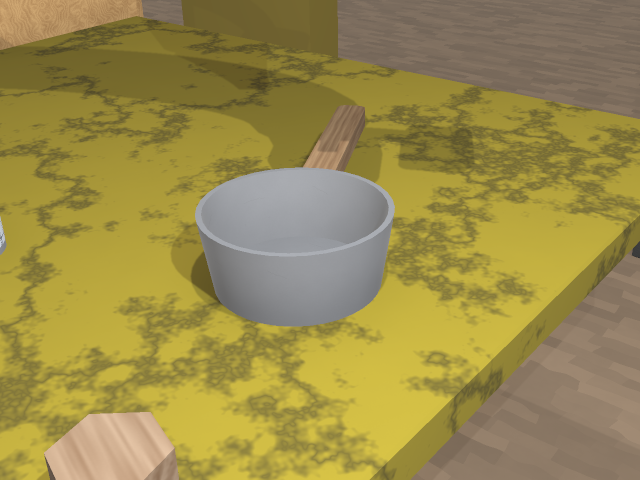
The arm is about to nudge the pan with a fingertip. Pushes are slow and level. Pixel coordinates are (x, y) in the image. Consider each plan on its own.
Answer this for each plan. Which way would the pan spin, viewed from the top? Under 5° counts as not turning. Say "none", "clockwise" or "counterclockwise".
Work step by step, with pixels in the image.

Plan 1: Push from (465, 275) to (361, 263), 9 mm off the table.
Center of mass: (301, 242)
The line of the push goes through the center of mass.
That leaves almost no lever to turn it.
Answer: none

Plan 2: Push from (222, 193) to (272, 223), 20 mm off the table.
Center of mass: (301, 242)
The line of the push goes through the center of mass.
That leaves almost no lever to turn it.
Answer: none
